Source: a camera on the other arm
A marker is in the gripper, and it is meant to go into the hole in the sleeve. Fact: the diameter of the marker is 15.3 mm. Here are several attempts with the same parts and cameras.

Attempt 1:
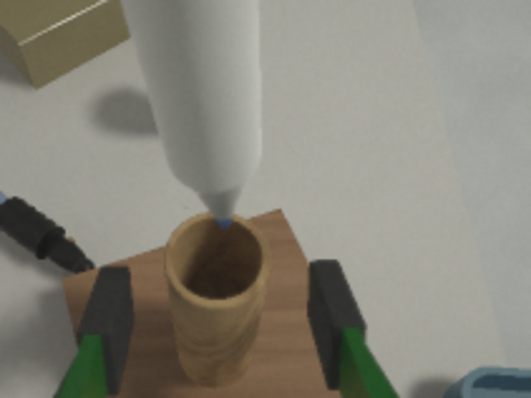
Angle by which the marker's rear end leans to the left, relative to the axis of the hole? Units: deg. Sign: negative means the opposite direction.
5
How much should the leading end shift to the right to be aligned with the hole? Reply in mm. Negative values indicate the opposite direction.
-1
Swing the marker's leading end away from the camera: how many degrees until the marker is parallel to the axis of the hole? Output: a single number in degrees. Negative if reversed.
-3
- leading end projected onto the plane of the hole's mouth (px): (223, 260)

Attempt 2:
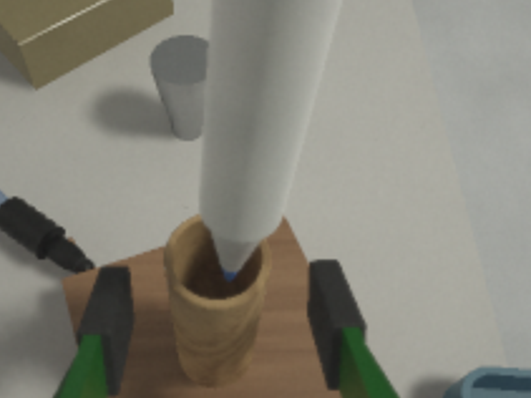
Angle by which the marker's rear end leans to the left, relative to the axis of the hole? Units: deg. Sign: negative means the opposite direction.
-3
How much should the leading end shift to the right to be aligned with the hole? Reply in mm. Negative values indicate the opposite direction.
-3
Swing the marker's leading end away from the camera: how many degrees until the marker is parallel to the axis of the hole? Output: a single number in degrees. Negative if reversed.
5
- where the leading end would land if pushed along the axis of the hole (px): (228, 282)

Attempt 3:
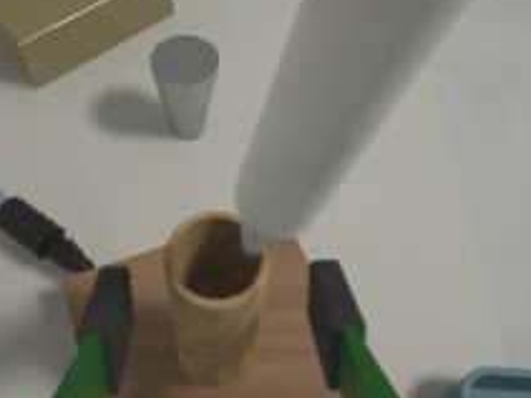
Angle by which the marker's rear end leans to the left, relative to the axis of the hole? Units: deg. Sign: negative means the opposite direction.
-8
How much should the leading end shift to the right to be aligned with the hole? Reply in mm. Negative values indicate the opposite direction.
-7
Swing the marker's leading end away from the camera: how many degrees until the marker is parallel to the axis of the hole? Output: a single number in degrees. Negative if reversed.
-4
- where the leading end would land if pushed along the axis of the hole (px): (245, 272)

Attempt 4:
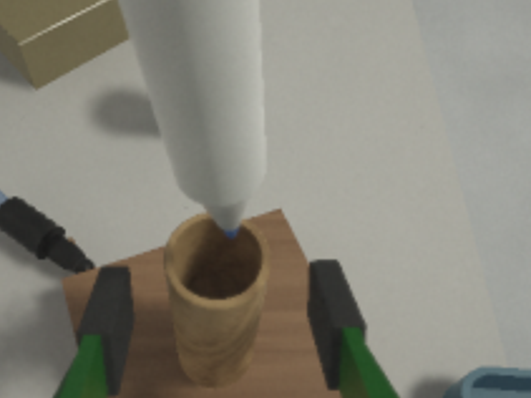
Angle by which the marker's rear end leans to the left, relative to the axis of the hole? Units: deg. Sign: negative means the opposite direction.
6
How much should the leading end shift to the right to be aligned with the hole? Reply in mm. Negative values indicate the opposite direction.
-3
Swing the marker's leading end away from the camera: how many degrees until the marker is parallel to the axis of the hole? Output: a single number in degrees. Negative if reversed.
-3
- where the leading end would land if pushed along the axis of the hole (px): (230, 262)

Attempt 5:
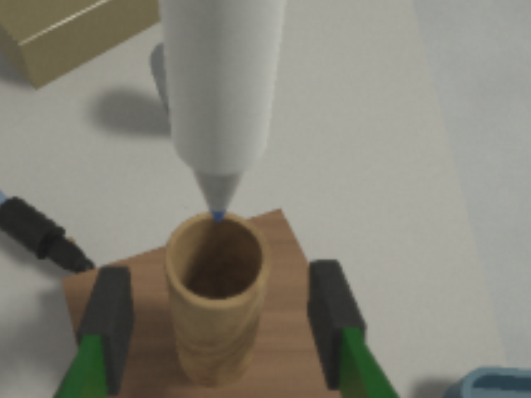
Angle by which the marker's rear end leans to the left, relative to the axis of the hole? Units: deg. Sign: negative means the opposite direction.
0
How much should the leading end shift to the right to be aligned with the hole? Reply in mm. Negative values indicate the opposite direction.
0
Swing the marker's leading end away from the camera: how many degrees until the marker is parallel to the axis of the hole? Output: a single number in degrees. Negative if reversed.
0
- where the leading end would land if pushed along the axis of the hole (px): (217, 256)

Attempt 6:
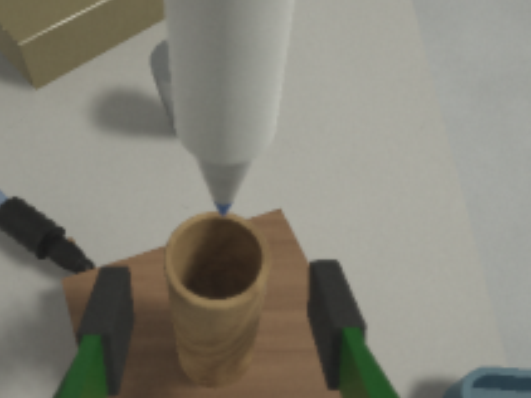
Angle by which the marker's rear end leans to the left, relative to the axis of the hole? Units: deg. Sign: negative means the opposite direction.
0
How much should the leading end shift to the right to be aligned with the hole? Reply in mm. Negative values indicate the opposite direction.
-1
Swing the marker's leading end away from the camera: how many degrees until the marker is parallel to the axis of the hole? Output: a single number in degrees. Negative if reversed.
0
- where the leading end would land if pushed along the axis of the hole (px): (221, 262)

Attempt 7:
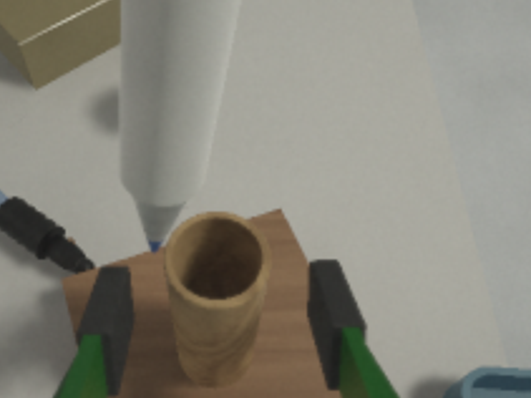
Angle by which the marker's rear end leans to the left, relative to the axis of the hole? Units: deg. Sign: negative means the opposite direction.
-8
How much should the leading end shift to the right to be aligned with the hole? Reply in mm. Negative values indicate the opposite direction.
14
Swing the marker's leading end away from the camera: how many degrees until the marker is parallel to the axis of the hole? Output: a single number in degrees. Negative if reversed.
4
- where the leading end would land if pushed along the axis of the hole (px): (156, 262)

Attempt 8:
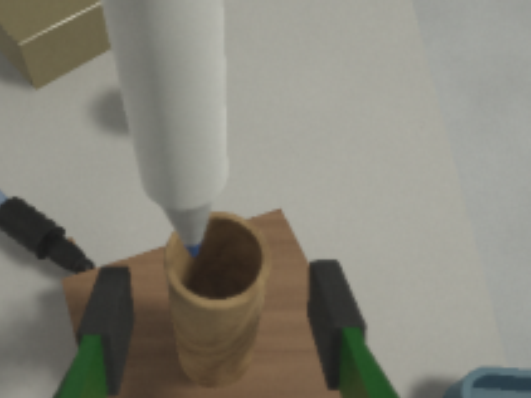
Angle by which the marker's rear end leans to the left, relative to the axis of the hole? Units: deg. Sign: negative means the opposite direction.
2
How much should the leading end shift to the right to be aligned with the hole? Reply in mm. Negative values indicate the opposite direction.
5
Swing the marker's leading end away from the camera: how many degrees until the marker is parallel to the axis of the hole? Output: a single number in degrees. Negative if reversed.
5
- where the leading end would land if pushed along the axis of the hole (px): (194, 267)
